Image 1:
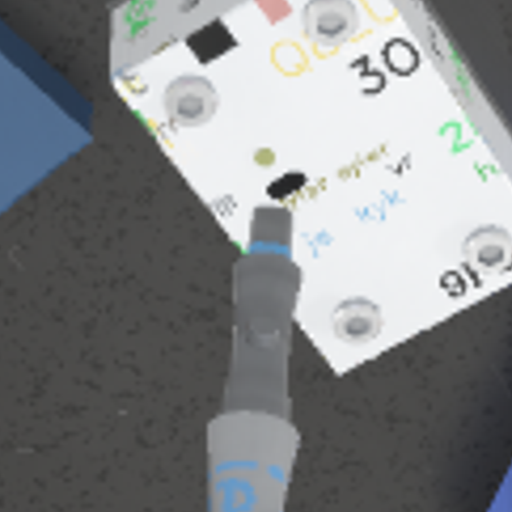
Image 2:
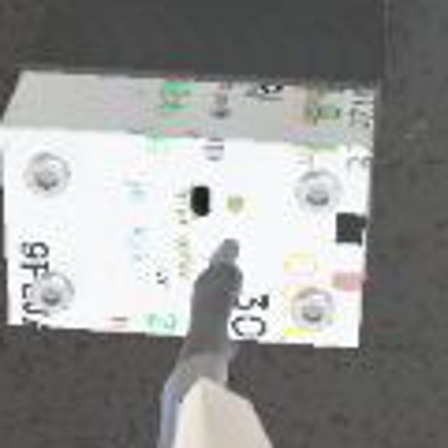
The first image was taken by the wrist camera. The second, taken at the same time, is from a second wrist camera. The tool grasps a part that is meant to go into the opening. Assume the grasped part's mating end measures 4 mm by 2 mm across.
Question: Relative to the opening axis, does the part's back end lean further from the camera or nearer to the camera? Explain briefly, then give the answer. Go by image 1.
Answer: Leading end at (272, 214)
30 mm back along its center line: (254, 422)
If it were straight, that would be at (290, 407)
The difference has a component of 12.9 px further from the camera
At about 9.49 px/mm, that's 12.9 / 9.49 = 1.4 mm
Its back end leans asin(1.4 / 30) = 3° that way, so its leading end points nearer to the camera
Answer: further
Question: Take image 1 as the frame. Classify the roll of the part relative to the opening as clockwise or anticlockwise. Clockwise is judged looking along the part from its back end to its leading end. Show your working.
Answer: Across its leading end, its midline runs from (251, 211) to (293, 216)
Matched to the opening, that would run from (255, 223) to (290, 205)
So it's rolled about 38° clockwise
Answer: clockwise
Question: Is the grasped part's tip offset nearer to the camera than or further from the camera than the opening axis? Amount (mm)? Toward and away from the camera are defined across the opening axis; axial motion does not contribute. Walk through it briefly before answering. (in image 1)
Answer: Image 1: leading end at (272, 214), opening at (286, 185)
Image 2: leading end at (225, 252), opening at (201, 201)
Let g be the gap along the axis, d the offset away from image 1's camera, and s the offset to the right in image 1
s ≈ -1.5 mm
In image 1 it looks 2.6 mm out along the axis: 0.53 g + 0.85 d + 0.01 s = 2.6
In image 2 it looks 4.8 mm out along the axis: 0.49 g - 0.25 d + 0.83 s = 4.8
Solving: g = 10.6 mm, d = -3.5 mm
Answer: nearer, 3.5 mm
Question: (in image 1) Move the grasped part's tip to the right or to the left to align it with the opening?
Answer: right
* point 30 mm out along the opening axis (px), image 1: (304, 364)
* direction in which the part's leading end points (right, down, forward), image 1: [0.05, -0.65, 0.76]
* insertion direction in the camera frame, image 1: [-0.05, -0.61, 0.79]
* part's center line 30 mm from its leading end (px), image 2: (197, 376)
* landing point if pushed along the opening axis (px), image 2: (234, 205)
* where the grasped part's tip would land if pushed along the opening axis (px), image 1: (267, 155)
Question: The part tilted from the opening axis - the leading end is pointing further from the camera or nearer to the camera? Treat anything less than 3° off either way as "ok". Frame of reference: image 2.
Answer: further
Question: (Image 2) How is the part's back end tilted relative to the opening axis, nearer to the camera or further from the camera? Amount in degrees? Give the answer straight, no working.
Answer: nearer, 7°
